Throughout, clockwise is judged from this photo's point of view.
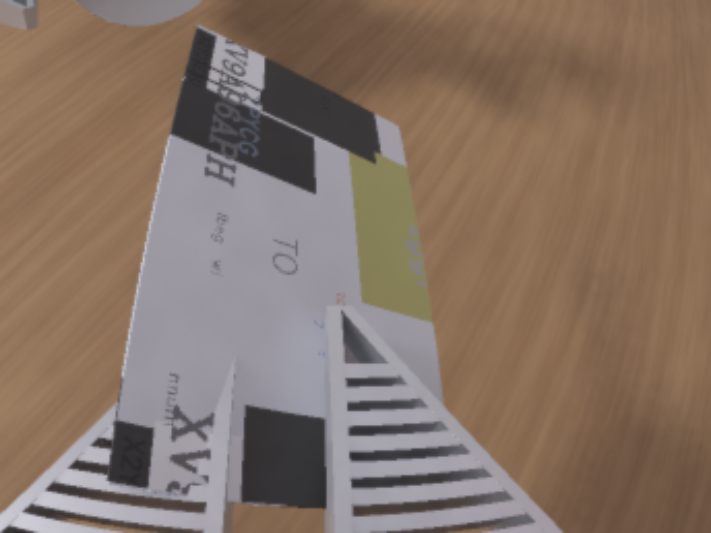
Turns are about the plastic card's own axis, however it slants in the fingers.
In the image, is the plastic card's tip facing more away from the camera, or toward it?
away
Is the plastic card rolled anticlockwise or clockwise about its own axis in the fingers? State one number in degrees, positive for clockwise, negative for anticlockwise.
31
